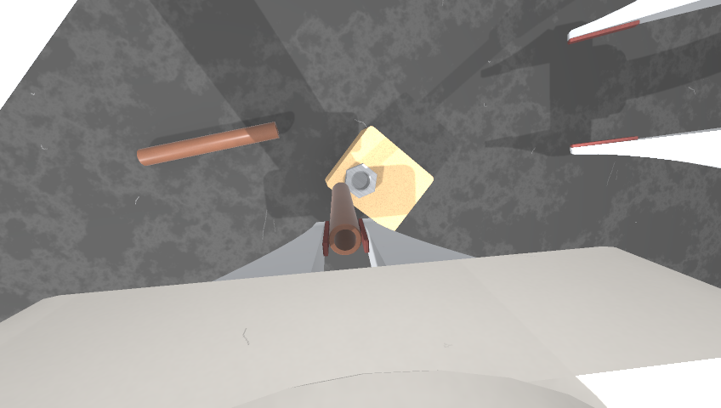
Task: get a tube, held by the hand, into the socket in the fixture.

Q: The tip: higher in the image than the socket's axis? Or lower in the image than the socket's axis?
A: Lower
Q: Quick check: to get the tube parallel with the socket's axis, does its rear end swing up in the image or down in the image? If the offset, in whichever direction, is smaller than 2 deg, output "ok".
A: Up
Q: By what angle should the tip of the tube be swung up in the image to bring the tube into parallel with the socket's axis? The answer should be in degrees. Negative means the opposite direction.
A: -3
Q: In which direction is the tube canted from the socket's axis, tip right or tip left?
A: Right
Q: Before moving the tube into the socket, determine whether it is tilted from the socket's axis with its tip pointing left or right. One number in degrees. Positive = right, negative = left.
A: 5
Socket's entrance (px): [361, 181]
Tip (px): [340, 190]
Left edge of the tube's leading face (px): [332, 190]
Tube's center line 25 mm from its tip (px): [341, 196]
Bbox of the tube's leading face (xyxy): [332, 182, 349, 199]
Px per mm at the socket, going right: 1.0
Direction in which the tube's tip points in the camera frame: [-0.09, -0.23, 0.97]
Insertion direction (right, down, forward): [-0.17, -0.18, 0.97]
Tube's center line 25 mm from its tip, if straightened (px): [343, 194]
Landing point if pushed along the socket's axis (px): [340, 190]
